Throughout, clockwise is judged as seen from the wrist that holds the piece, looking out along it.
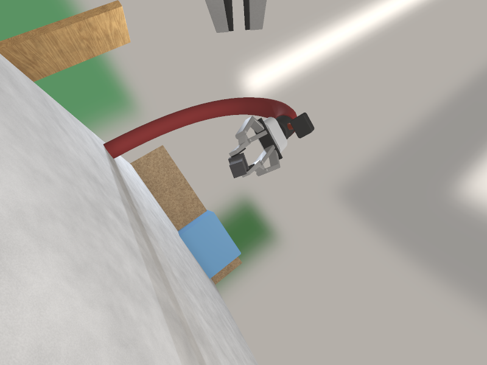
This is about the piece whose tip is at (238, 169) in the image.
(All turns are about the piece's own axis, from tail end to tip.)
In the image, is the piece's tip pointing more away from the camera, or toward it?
toward
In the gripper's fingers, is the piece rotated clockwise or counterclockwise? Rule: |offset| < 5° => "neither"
counterclockwise
